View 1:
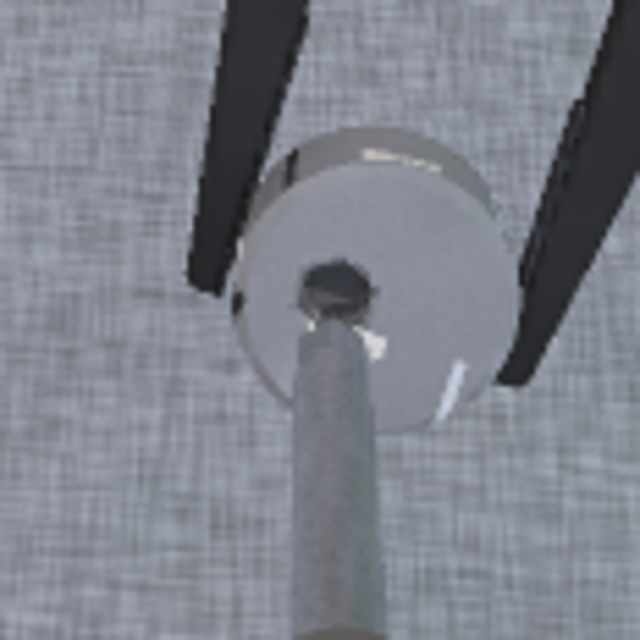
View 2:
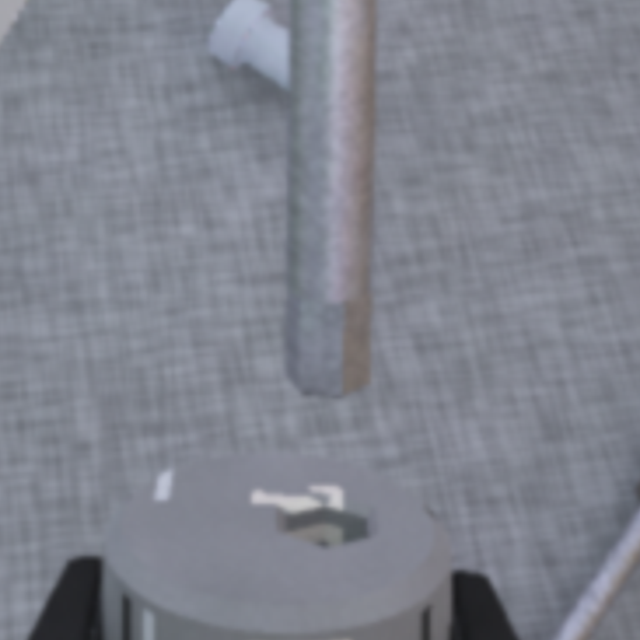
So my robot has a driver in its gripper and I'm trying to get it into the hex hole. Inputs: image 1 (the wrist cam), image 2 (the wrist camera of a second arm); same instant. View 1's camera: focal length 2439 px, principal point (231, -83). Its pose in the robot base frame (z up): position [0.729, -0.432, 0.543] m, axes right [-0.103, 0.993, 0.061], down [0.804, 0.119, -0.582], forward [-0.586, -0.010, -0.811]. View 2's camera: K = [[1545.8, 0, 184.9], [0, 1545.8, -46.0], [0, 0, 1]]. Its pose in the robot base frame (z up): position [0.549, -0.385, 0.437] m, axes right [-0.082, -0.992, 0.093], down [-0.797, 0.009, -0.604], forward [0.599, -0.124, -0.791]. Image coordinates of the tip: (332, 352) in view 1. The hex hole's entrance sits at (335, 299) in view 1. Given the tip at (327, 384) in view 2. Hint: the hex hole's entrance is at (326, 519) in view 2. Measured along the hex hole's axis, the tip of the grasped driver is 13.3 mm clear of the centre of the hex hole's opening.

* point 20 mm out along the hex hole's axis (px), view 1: (336, 358)
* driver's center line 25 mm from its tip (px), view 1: (334, 437)
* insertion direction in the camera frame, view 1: [0.03, -0.17, 0.98]
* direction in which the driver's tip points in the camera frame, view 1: [0.03, -0.17, 0.98]
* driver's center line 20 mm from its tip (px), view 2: (330, 188)
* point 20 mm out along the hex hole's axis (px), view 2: (329, 325)
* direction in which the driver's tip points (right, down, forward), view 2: [-0.01, 0.99, 0.12]
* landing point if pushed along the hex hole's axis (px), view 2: (325, 510)
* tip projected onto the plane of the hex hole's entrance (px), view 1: (331, 313)

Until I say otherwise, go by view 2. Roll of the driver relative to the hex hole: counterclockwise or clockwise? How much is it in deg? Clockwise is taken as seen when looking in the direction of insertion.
18.5° counterclockwise

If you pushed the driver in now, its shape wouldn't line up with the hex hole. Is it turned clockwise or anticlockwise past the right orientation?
It's turned anticlockwise past it.

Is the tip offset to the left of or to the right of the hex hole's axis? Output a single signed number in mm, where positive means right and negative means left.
-0.1

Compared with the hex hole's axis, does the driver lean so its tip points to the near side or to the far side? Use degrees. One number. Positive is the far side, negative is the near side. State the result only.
0.0

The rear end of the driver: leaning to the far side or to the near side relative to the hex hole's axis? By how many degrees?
0.0°

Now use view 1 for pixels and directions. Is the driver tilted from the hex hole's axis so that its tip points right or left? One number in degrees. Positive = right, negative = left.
0.0
